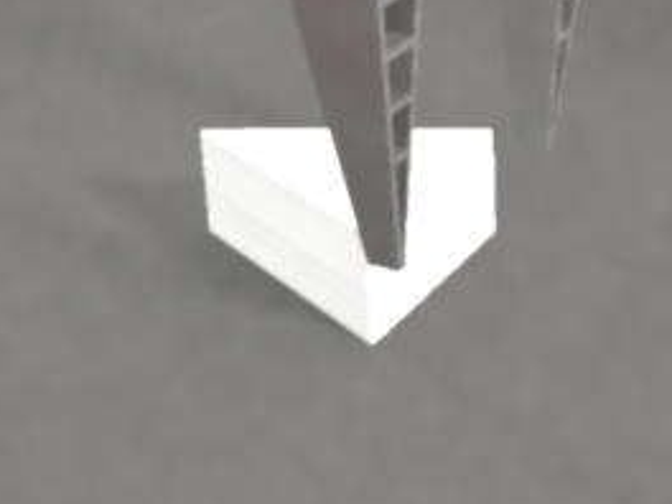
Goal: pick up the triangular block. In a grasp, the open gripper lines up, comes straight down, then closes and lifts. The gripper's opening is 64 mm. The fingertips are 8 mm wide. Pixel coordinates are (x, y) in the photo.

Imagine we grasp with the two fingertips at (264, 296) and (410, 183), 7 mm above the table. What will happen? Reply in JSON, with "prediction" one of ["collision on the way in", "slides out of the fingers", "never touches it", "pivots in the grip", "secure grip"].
{"prediction": "secure grip"}
